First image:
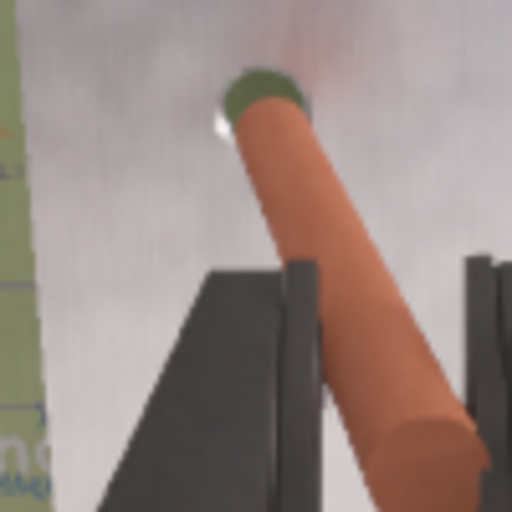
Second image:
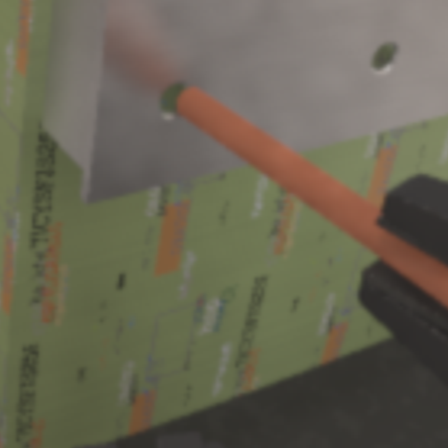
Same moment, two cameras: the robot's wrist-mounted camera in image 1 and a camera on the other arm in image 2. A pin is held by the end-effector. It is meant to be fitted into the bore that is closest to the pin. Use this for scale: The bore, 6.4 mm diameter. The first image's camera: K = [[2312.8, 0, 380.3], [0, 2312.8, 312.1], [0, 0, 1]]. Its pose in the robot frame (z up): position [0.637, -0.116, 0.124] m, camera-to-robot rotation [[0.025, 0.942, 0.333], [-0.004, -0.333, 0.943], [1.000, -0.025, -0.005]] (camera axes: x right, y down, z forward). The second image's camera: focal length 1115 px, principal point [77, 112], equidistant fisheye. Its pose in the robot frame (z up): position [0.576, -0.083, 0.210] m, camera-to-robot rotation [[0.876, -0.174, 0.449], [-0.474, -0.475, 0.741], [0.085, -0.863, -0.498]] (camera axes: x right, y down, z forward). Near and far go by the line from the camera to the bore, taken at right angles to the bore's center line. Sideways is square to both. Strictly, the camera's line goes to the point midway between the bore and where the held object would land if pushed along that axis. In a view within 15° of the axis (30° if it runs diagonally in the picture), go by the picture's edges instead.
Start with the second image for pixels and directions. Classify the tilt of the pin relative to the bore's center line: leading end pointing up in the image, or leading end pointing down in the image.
Down
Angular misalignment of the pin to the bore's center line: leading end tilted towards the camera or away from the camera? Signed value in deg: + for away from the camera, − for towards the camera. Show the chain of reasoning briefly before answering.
Leading end at [190, 102]
50 mm back along its center line: [370, 226]
If it were straight, that would be at [374, 262]
The difference has a component of 23.1 px towards the camera
At about 3.63 px/mm, that's 23.1 / 3.63 = 6.4 mm
Its tail end leans asin(6.4 / 50) = 7° that way, so its leading end points away from the camera
So: 7
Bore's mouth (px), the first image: [263, 111]
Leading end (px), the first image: [273, 135]
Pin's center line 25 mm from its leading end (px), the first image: [309, 215]
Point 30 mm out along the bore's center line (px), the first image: [243, 229]
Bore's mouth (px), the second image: [176, 100]
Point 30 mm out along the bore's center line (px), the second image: [277, 188]
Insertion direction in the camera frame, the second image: [-0.47, -0.47, 0.74]
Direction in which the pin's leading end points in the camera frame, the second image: [-0.44, -0.36, 0.82]
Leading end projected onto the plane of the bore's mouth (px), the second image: [182, 95]
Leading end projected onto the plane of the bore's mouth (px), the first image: [274, 126]
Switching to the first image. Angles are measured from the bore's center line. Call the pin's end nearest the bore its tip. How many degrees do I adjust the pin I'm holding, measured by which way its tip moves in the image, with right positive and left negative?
8°
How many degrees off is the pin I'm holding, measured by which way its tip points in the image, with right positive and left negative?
-8°
